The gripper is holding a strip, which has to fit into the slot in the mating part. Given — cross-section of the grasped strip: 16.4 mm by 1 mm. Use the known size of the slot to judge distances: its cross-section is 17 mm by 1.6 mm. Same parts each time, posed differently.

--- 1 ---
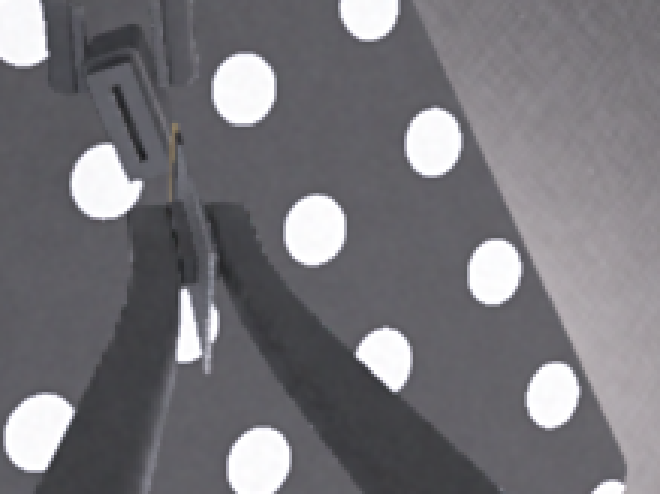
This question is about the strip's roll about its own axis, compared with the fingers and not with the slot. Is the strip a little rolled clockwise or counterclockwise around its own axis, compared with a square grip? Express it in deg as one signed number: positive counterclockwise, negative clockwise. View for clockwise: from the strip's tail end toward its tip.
-3
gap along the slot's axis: 30 mm

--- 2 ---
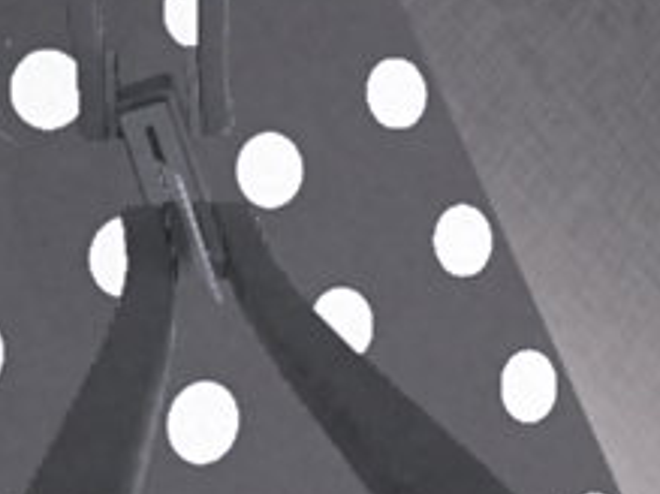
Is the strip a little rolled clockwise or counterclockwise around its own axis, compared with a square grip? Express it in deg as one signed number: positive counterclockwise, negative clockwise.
+16
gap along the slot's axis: 23 mm

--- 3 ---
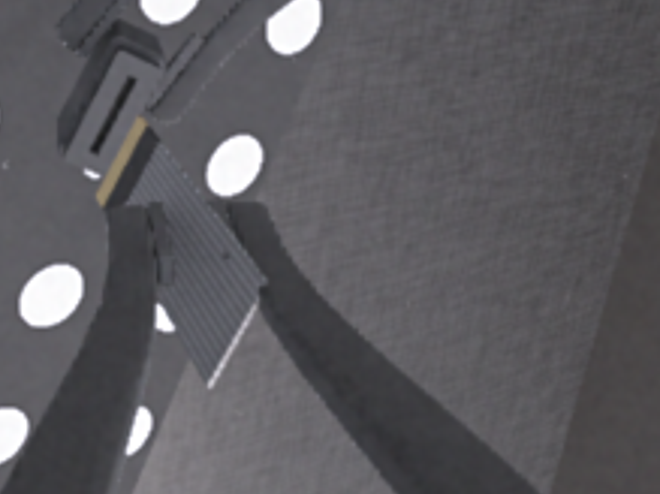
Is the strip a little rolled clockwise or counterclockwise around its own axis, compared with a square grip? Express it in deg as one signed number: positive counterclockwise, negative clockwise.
-29
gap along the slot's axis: 23 mm

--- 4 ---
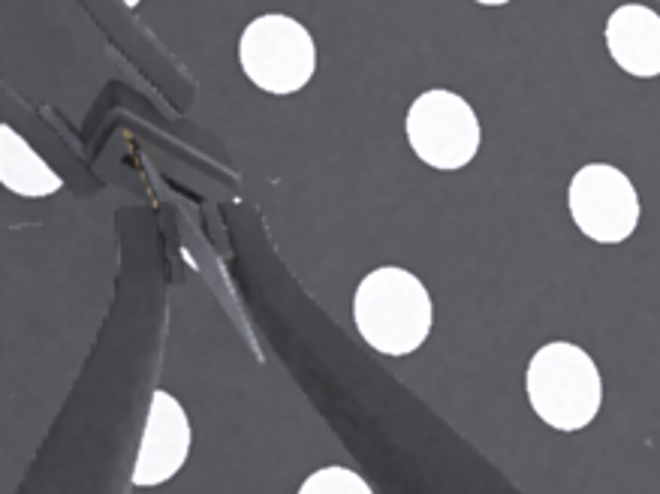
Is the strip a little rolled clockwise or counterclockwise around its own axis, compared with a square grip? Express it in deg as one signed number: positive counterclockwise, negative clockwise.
+21
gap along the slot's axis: 1 mm

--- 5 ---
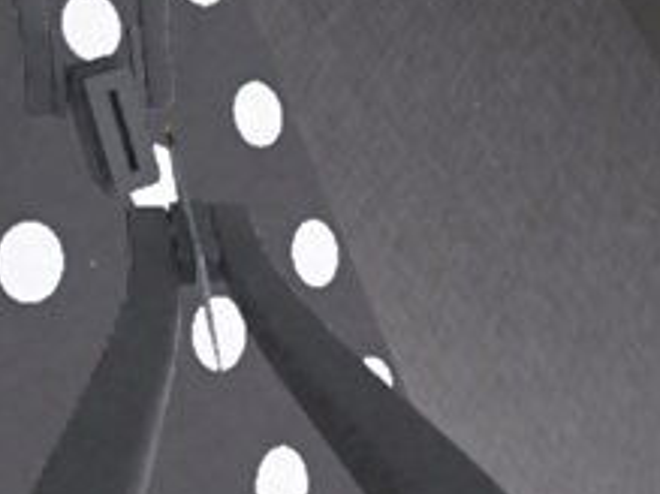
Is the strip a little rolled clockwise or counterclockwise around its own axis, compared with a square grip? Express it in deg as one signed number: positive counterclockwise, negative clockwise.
+8
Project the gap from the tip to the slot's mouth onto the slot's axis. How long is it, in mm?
Hard to tell from nearly end-on: probably 14 to 36 mm. A look from the side would help.
